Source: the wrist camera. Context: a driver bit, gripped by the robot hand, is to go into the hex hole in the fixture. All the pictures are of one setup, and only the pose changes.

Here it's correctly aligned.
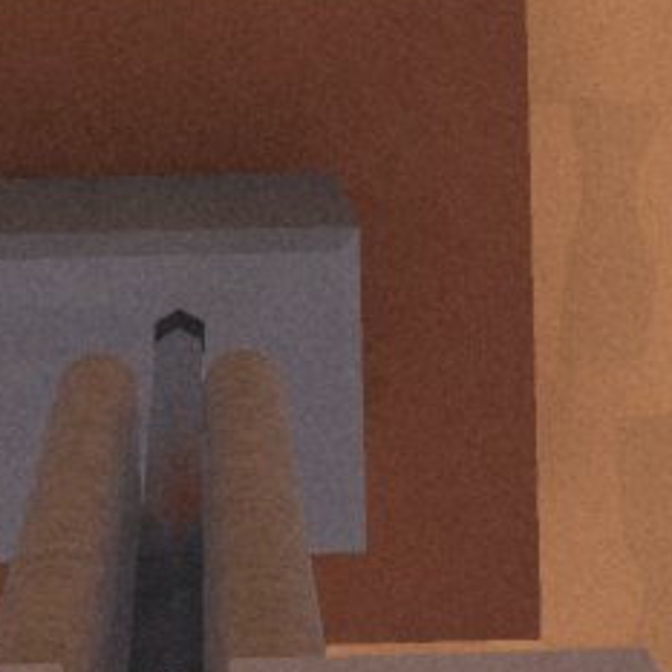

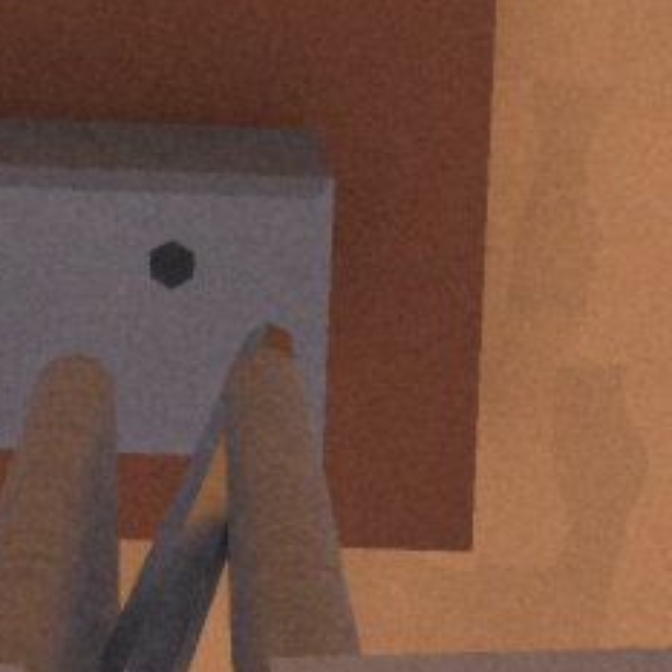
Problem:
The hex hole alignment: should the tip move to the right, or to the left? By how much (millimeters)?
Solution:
Left, 9 mm
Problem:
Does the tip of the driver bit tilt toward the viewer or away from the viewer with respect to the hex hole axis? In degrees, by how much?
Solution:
Away, 1°
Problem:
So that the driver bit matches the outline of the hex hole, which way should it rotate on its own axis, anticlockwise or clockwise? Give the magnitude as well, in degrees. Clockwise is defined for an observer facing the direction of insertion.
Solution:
Clockwise, 4°
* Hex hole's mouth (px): [171, 264]
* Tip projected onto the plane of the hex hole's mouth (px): [259, 262]
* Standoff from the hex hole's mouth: 26 mm

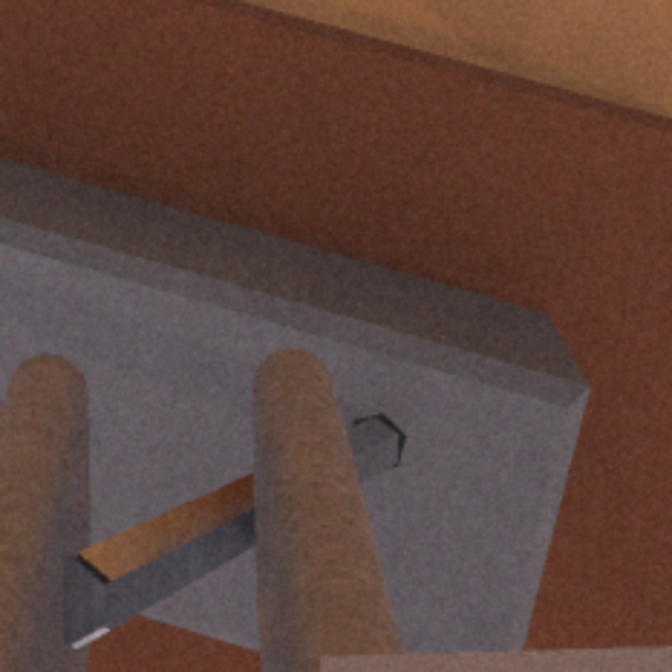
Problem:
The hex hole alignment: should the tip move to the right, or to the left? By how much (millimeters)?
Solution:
0 mm
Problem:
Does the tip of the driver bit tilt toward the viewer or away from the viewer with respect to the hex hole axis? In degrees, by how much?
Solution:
Away, 12°
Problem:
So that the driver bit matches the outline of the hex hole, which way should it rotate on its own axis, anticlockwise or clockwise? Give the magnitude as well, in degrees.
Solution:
Clockwise, 16°
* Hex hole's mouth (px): [376, 443]
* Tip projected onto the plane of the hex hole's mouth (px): [374, 442]
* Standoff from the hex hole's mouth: 1 mm
